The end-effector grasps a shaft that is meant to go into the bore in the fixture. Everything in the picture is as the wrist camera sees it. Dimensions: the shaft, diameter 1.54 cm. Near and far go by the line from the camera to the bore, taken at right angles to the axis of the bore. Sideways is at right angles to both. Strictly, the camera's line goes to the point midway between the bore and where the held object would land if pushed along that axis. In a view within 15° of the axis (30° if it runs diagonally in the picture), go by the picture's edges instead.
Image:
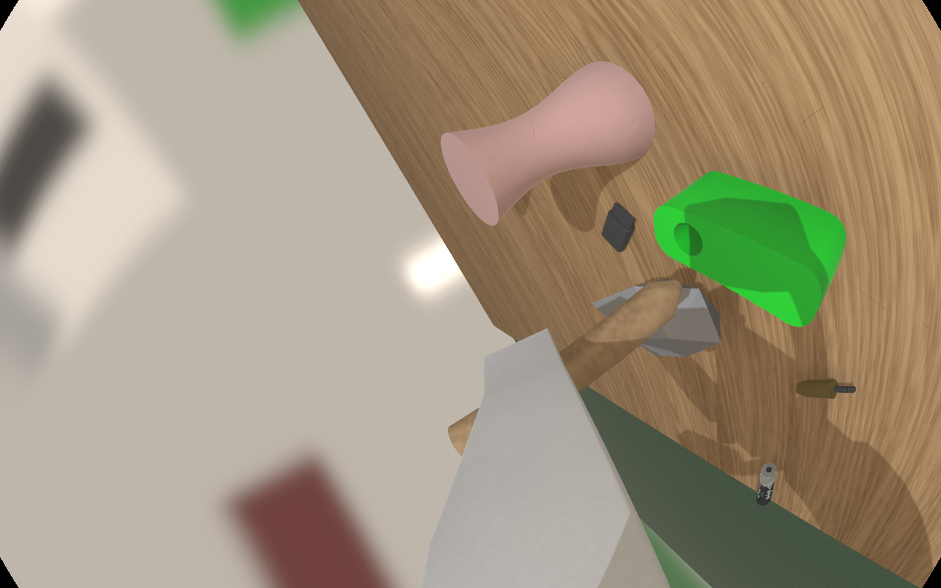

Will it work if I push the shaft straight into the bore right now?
Not yet. Tilt the shaft's tail end 13 deg toward the camera, pivoting on its leading end. Shift the shaft 10.8 mm up in the image and 7.4 mm away from the camera. Then guide it straight in.
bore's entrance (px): (687, 239)
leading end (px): (678, 284)
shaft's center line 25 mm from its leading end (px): (628, 326)
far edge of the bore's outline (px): (679, 247)
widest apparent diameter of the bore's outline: 37 px
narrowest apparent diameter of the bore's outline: 24 px
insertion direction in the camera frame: [0.84, -0.53, 0.12]
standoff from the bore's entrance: 25.3 mm
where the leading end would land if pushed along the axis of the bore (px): (712, 251)
